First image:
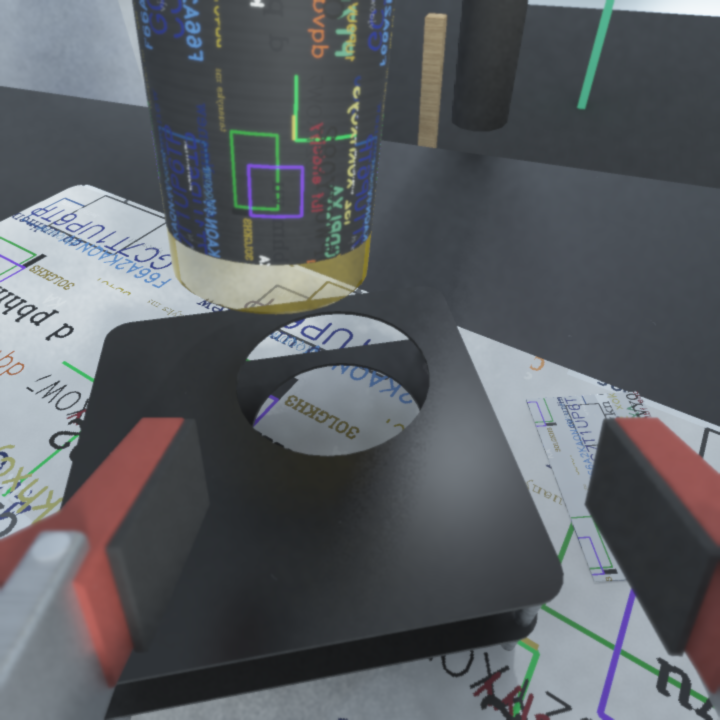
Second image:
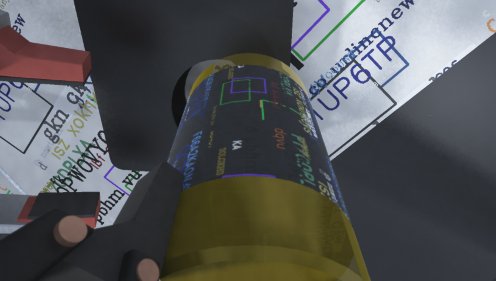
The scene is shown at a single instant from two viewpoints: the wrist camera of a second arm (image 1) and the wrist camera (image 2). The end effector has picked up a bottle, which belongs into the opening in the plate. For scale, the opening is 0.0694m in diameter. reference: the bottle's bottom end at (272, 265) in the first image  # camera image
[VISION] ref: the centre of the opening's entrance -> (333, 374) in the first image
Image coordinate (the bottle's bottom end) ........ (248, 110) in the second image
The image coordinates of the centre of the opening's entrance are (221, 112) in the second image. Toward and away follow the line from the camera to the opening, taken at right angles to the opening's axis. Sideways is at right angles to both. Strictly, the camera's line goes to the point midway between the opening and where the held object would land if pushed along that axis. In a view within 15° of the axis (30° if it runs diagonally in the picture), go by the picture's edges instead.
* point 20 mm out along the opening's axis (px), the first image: (329, 333)
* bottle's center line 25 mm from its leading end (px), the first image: (271, 193)
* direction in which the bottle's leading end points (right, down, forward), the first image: [-0.09, 0.79, 0.61]
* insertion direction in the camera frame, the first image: [0.03, 0.69, 0.72]
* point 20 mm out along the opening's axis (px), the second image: (214, 124)
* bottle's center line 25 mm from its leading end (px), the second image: (248, 135)
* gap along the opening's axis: 34 mm
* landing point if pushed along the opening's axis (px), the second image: (255, 90)
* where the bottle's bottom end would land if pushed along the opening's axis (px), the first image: (285, 337)
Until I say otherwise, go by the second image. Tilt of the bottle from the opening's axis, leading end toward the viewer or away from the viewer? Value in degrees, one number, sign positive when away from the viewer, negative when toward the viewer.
-4.1
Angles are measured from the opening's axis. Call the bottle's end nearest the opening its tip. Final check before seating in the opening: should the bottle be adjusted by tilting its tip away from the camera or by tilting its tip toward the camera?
It should be adjusted by tilting its tip 4.1° away from the camera.
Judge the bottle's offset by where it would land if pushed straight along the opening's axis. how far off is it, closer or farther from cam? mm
closer, 23 mm
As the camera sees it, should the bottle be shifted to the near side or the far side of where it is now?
the far side
